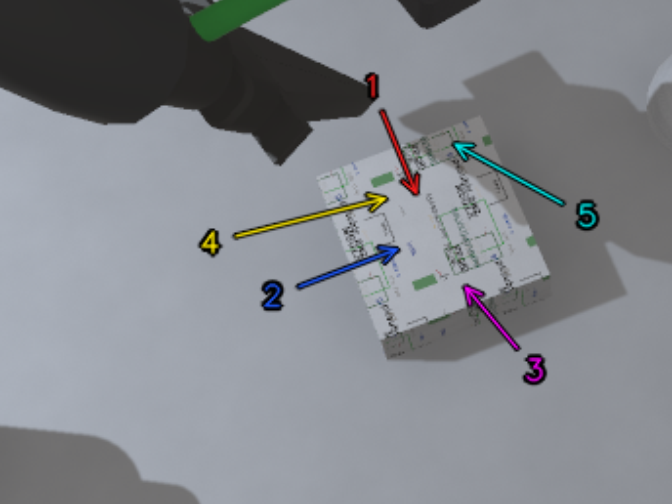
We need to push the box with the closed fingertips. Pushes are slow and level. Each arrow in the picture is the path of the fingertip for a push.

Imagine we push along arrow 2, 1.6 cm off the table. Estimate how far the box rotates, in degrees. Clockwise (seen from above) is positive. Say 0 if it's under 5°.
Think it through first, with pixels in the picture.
The push goes from [298, 286] to [396, 249].
In the picture, it goes mostly right.
The center of mass is at [434, 236].
The push's line passes through the center of mass.
Pushing right, through the center of mass, slides it with almost no turn.
Answer: 0
